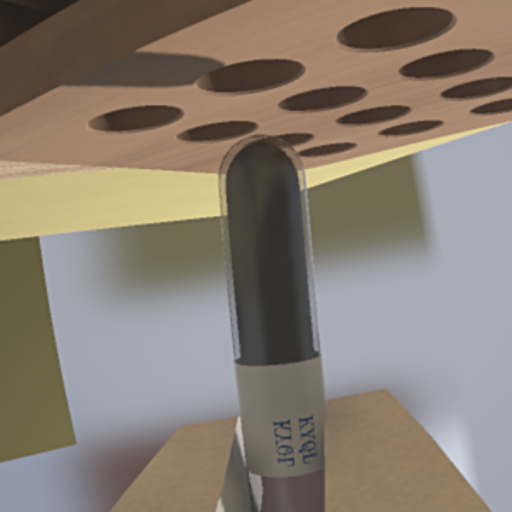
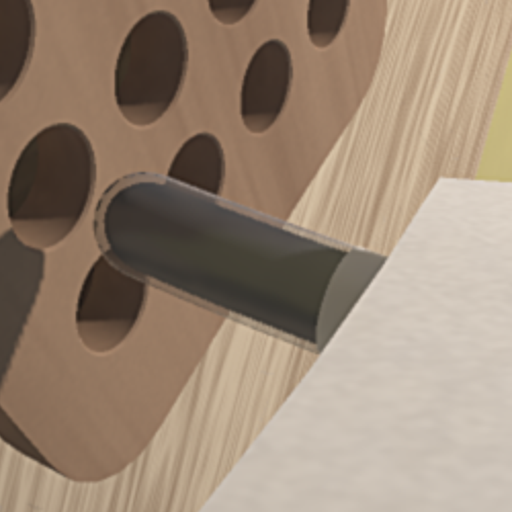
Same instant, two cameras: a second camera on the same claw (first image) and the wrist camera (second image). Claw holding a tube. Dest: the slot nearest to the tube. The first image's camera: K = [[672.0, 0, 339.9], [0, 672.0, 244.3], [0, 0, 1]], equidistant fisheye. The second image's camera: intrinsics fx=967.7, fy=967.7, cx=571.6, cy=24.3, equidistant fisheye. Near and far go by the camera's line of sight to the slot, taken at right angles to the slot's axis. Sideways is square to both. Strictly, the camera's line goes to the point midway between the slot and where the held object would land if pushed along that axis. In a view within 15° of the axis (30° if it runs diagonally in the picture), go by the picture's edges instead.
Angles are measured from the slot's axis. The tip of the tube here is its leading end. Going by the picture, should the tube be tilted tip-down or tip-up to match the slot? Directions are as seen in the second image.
tip-down
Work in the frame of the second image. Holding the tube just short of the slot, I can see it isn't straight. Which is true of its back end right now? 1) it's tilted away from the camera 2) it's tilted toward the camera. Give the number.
1
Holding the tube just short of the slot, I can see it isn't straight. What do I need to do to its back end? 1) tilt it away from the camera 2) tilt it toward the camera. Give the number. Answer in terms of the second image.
2
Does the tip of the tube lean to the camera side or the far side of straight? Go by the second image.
It leans to the camera side, by 4°.
